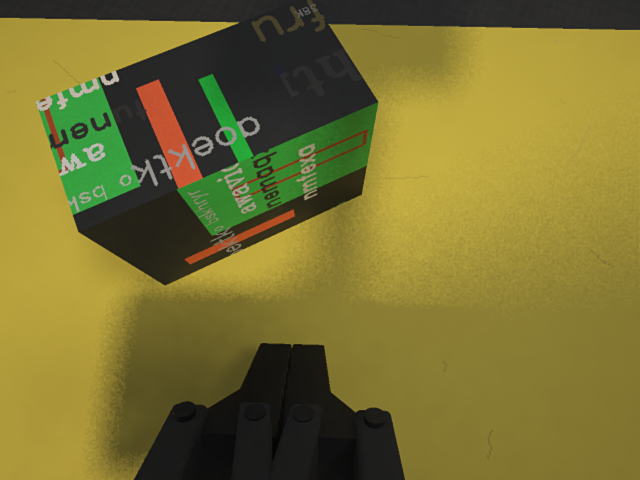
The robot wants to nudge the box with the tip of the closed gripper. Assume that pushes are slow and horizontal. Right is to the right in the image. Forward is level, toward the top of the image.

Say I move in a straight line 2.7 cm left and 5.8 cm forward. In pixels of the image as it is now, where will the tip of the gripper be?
(215, 194)

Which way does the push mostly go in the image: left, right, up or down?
up

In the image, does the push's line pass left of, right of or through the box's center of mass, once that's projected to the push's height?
Left of it

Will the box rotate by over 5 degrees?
Yes.
